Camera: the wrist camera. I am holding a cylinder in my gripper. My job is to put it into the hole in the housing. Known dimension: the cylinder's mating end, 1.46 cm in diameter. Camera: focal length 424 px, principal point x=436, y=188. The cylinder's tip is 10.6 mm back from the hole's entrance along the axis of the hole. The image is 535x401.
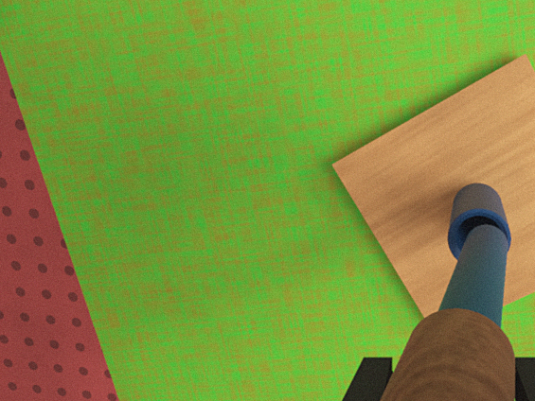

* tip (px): x=486, y=245
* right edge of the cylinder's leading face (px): x=507, y=244
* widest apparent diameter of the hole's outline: 47 px
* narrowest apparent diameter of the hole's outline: 44 px
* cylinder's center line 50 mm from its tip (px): x=469, y=316
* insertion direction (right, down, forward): [0.08, -0.21, 0.97]
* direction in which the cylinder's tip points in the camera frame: [0.19, -0.20, 0.96]
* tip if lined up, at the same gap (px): x=479, y=249
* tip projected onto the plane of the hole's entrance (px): x=485, y=235

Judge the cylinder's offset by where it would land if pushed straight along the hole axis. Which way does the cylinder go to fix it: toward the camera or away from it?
Away from the camera, 1 mm.

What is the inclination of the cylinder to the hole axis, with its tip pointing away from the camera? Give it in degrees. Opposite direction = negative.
1

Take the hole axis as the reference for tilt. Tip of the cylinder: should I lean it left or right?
Left.
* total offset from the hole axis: 3 mm
